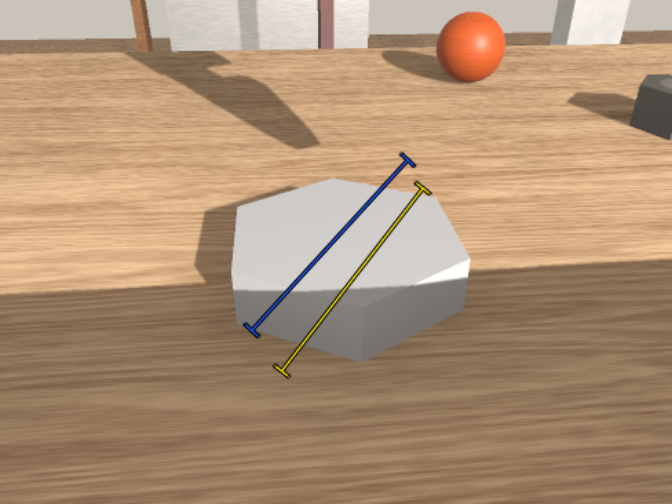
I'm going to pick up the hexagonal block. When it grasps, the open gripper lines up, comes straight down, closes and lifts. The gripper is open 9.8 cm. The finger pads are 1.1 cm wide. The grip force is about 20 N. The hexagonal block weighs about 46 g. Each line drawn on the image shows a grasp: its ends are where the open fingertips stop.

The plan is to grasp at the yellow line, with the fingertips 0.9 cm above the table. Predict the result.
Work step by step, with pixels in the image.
Open fingertips: (281, 371) and (422, 188)
Way in: clear.
The fingers overlap it by 0.7 cm from their tips.
Width at the pads: 5.9 cm
Once gripped, the pads press on it head-on.
Weight: about 46 g
Center of mass: (345, 255), 0.7 cm horizontally from the middle of where it's gripped
The pads can hold that.
Answer: It's held firmly, and lifts cleanly.
